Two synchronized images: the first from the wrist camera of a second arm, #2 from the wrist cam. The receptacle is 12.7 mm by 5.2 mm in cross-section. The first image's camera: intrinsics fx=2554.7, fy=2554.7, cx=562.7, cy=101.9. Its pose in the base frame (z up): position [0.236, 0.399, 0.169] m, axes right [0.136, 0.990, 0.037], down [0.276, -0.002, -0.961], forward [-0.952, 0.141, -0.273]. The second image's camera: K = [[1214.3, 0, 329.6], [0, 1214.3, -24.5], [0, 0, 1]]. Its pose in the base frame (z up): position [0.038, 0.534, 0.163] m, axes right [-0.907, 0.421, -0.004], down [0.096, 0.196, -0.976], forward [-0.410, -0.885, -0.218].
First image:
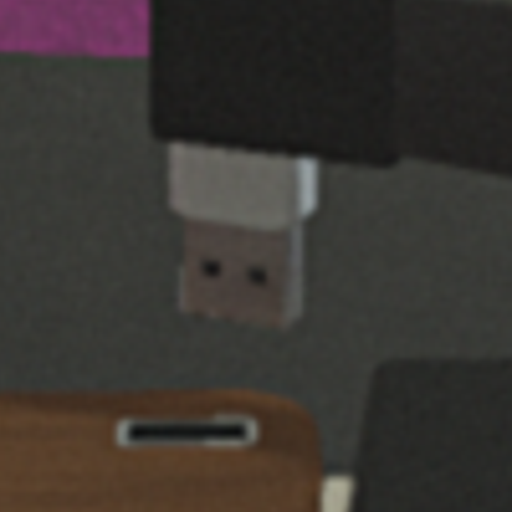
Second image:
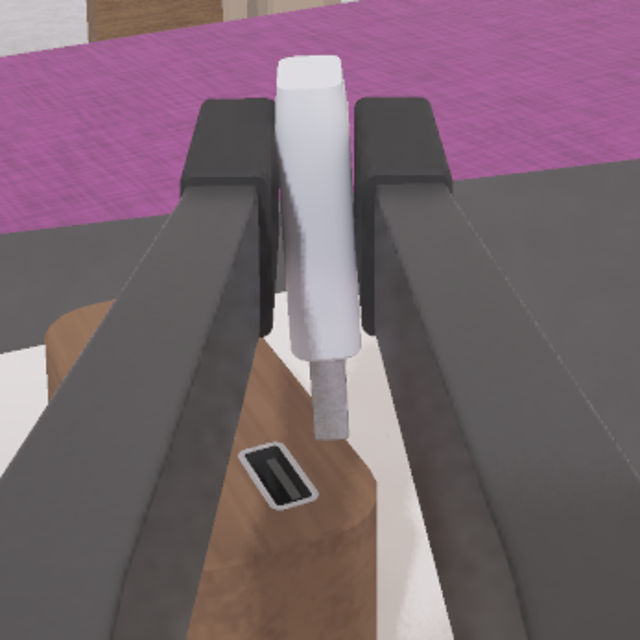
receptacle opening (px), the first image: (187, 432)
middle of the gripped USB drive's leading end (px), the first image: (241, 313)
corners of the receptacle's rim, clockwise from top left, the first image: (127, 423), (247, 421), (248, 441), (125, 443)
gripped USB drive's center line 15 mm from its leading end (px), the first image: (243, 183)
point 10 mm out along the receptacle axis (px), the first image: (187, 344)
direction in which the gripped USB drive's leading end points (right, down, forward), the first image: [-0.06, 0.94, 0.33]
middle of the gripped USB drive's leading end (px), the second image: (331, 412)
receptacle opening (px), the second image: (277, 474)
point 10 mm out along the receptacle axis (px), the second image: (276, 409)
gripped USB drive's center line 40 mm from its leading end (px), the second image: (313, 131)
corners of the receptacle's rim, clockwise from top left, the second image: (242, 454), (277, 445), (313, 496), (277, 507)
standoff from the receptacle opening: 11.3 mm
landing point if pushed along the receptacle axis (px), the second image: (331, 488)
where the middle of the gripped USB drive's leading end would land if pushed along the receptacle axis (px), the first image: (241, 411)
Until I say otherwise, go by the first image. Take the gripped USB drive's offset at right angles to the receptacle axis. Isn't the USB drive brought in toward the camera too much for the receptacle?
No
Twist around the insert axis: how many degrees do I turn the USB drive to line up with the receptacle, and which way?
24°, counterclockwise
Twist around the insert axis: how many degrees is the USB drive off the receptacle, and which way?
24°, clockwise
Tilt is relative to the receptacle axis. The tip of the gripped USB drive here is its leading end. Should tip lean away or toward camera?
toward
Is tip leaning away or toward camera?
away
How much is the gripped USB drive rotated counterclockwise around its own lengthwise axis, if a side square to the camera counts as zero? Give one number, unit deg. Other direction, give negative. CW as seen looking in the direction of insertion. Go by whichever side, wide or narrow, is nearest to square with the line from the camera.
-23
